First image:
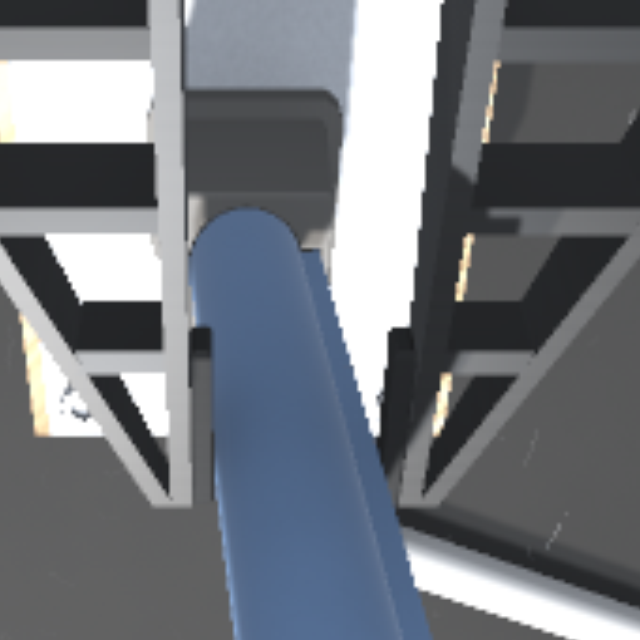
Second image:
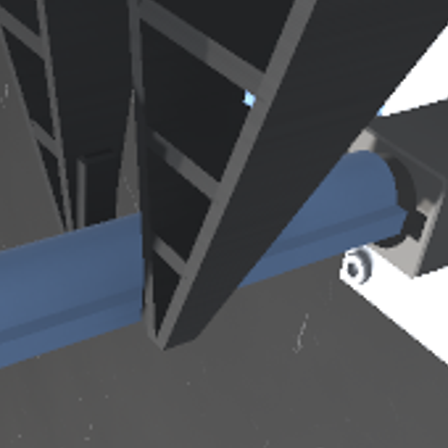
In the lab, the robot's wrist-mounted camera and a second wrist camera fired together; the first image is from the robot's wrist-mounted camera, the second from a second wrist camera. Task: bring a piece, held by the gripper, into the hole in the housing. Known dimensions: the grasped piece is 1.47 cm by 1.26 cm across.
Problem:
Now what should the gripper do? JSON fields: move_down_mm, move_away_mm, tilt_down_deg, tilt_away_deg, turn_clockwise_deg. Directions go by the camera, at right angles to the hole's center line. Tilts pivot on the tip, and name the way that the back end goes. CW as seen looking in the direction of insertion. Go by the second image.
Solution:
{"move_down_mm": 1.6, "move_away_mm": 1.0, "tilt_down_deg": 0, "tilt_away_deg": 5, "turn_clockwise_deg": 0}
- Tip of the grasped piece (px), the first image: [244, 267]
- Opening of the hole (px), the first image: [245, 266]
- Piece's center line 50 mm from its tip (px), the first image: [291, 509]
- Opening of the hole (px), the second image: [383, 202]
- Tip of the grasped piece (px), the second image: [365, 196]
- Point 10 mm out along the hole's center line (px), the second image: [330, 218]
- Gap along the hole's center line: 4.1 mm
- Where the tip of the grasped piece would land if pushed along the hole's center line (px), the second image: [386, 189]
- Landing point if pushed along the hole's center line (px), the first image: [244, 250]
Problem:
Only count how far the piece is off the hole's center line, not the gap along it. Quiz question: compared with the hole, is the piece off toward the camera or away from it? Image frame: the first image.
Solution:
Toward it
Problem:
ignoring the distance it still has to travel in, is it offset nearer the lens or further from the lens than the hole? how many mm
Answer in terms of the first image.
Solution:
nearer the lens, 1.9 mm
